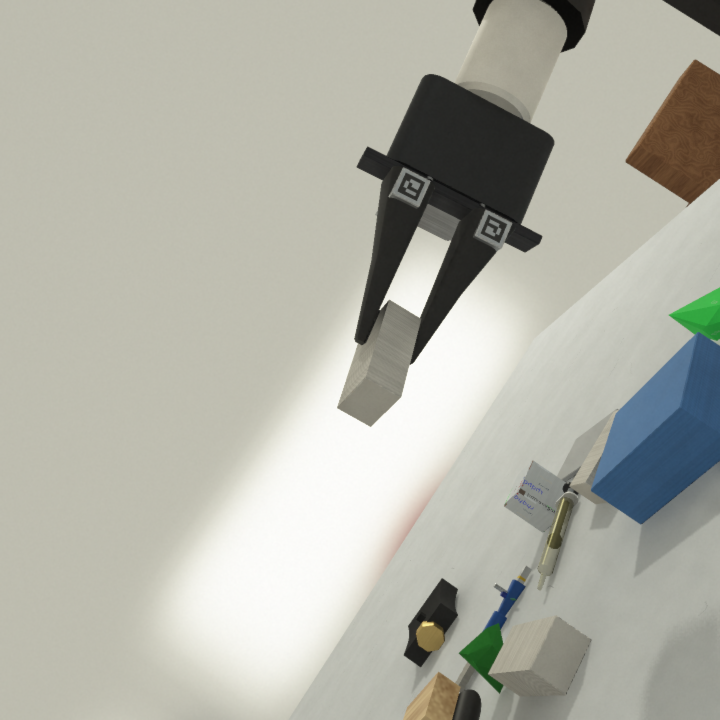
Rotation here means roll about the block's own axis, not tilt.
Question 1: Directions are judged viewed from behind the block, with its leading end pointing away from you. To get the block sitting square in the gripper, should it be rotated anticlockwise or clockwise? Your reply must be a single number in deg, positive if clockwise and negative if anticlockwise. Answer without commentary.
7
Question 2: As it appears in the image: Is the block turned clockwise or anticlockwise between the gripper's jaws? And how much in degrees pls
7 deg clockwise
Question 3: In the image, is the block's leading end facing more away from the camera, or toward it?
toward
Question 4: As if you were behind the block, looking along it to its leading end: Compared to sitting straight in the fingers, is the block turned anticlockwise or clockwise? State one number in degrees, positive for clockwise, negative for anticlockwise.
-7
